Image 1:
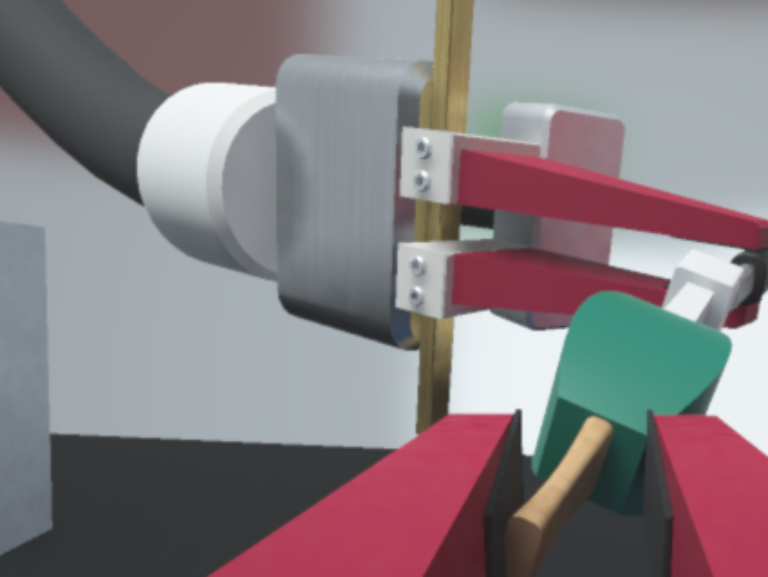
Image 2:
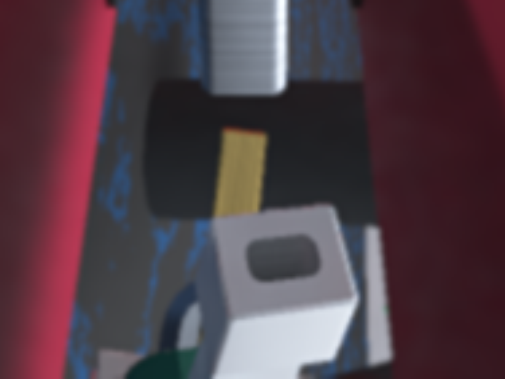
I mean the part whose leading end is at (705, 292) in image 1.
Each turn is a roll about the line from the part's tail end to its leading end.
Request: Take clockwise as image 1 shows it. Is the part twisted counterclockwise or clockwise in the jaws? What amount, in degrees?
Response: 15 degrees clockwise
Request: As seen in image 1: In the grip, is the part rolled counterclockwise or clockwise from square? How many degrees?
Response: 15 degrees clockwise
